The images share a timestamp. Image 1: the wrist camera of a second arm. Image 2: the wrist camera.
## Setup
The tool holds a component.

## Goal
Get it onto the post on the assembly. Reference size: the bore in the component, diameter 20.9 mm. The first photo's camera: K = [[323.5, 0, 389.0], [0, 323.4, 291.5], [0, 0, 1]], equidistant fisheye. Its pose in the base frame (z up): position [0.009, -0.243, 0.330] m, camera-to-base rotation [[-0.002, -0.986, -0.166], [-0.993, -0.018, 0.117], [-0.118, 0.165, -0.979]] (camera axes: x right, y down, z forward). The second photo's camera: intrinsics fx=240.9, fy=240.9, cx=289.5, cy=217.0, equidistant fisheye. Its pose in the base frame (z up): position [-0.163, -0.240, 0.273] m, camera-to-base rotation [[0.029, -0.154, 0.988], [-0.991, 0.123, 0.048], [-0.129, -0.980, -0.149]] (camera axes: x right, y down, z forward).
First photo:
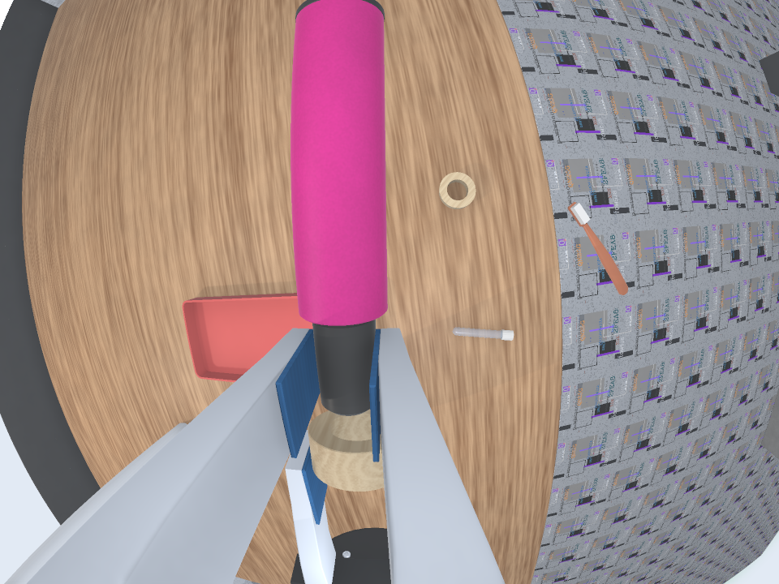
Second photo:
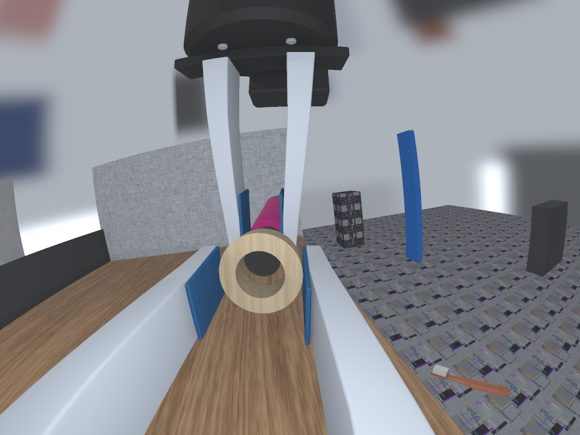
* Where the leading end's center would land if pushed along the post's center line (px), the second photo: (266,258)
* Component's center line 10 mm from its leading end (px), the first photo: (359,449)
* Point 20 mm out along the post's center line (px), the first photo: (353,445)
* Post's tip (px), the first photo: (349,402)
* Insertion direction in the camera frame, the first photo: [-0.01, -0.97, -0.26]
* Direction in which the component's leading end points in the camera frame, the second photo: [0.02, -0.07, 1.00]
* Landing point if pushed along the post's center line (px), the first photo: (356,406)
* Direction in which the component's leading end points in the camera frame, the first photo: [-0.01, -1.00, -0.08]
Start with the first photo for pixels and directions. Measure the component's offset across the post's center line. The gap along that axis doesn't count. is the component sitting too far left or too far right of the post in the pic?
too far right
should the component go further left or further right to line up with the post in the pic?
further left
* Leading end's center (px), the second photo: (264,265)
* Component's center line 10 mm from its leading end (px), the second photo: (261,271)
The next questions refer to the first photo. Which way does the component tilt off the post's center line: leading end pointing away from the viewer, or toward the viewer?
Away
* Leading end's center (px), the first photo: (358,425)
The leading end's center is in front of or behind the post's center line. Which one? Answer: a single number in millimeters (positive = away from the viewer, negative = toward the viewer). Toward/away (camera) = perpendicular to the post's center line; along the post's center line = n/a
-2.4
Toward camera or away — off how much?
2.4 mm toward the camera.
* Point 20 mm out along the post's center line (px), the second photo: (256,280)
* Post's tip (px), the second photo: (261,261)
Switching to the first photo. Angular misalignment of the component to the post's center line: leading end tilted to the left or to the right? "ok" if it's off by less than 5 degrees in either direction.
ok
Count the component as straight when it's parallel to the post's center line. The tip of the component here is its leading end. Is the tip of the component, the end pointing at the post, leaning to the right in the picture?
Yes
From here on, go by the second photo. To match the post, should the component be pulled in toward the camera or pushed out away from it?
Pushed out
